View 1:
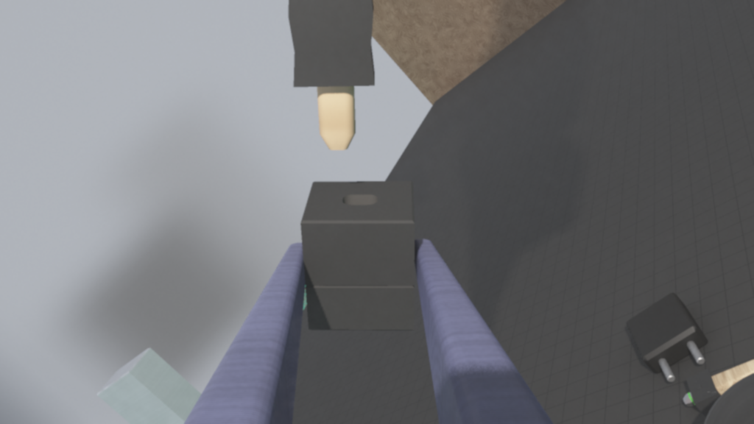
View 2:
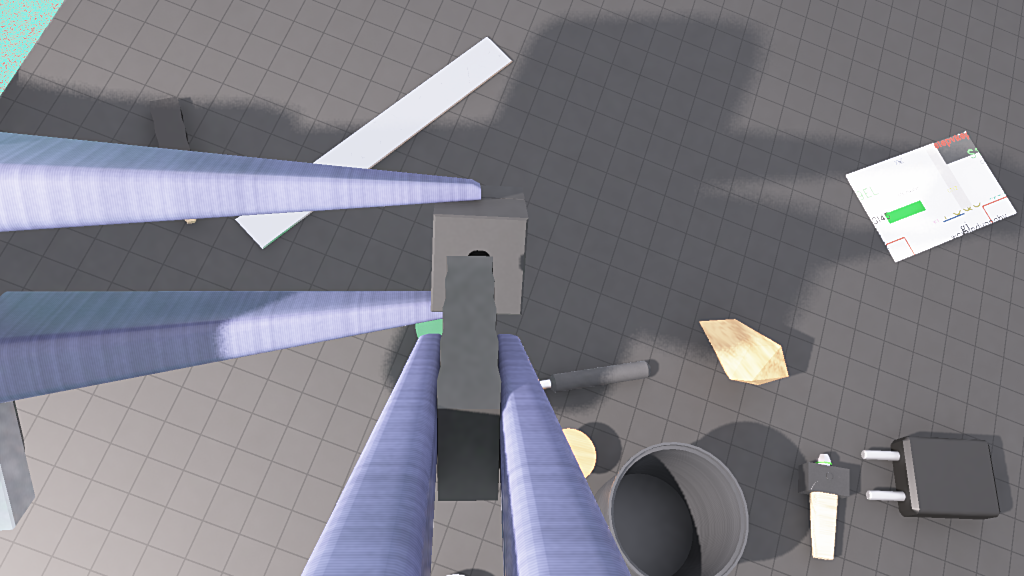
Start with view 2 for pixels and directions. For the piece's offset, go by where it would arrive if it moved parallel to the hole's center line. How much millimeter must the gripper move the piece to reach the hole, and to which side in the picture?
2 mm to the right
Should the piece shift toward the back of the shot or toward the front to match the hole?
Toward the back
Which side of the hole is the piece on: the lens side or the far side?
the lens side
